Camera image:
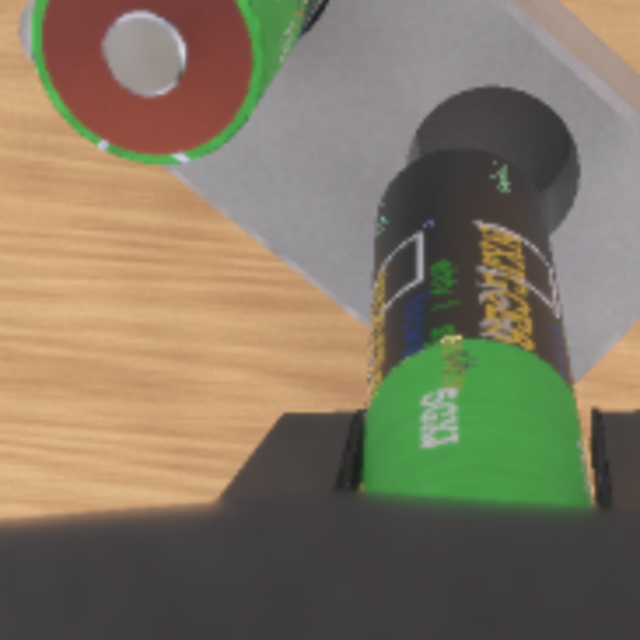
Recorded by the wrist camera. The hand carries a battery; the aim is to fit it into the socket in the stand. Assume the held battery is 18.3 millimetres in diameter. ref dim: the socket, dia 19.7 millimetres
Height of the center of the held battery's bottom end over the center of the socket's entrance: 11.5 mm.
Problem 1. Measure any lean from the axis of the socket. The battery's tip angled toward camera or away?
toward

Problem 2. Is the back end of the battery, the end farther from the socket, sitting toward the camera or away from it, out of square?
Away from it

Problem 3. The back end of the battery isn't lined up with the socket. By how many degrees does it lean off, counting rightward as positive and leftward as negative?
+4°

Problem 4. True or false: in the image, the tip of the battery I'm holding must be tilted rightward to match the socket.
True

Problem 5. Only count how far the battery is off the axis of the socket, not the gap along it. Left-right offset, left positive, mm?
3.1 mm

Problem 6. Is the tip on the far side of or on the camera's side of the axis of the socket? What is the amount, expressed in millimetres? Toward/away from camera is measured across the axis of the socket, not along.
Far side, 2.8 mm

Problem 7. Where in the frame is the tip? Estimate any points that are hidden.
[461, 226]

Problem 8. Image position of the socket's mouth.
[493, 173]

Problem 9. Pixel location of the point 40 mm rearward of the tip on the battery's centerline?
[472, 432]

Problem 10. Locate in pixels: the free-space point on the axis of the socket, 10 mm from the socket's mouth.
[492, 199]

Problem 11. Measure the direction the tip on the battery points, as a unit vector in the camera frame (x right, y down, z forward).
[-0.06, -0.57, 0.82]

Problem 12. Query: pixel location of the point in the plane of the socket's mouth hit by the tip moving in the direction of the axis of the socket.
[464, 194]

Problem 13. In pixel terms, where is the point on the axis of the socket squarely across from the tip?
[492, 204]
